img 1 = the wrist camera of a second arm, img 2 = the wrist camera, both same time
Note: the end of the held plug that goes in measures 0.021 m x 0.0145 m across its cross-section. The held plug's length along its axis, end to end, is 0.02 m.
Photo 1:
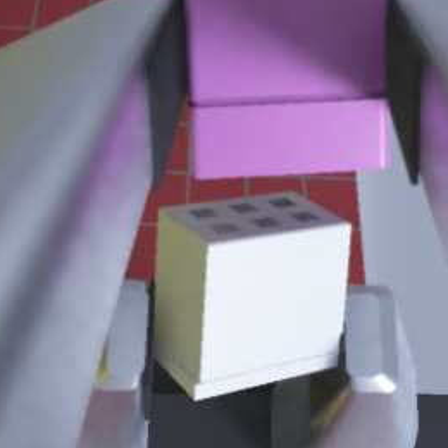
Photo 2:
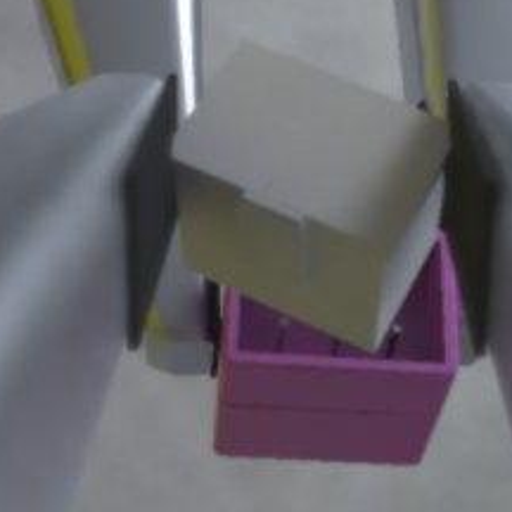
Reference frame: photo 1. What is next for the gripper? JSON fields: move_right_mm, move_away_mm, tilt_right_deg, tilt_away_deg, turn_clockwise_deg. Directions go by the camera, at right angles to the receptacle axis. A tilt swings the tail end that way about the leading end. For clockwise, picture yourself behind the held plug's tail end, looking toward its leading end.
{"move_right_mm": 4.2, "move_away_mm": -0.2, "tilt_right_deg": 5, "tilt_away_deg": 0, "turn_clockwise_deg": -26}

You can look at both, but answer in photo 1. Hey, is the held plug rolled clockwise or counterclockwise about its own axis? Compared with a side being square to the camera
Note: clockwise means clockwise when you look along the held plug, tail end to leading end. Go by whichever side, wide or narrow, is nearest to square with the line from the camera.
Clockwise

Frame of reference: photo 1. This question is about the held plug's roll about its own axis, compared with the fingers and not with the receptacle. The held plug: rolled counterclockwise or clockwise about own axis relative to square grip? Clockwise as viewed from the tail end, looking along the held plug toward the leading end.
Clockwise

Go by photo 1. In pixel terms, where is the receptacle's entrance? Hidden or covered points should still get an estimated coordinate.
(285, 154)

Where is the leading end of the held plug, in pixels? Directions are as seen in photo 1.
(254, 215)

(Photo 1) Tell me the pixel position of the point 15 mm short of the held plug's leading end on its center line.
(247, 322)

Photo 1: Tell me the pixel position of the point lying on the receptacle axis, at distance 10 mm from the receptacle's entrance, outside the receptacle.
(286, 228)

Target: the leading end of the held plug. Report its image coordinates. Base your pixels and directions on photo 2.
(311, 255)

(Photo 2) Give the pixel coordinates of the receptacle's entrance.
(342, 293)

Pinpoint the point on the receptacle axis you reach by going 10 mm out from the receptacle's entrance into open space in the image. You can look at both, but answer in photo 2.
(354, 243)

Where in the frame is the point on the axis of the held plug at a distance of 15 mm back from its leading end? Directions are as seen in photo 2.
(313, 170)

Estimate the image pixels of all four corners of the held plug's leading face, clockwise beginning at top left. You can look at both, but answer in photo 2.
(253, 164), (434, 241), (374, 355), (184, 269)

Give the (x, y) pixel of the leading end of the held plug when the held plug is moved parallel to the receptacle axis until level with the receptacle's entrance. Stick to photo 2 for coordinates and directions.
(303, 295)

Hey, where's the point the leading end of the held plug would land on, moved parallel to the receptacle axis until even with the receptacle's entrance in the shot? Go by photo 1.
(252, 155)
